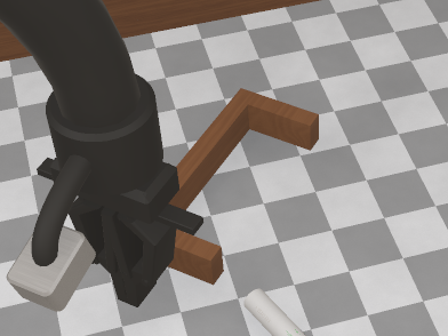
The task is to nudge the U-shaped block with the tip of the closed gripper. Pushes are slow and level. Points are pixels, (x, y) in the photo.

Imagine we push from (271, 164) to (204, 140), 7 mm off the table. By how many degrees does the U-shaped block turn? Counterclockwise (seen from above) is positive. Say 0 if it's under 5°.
18
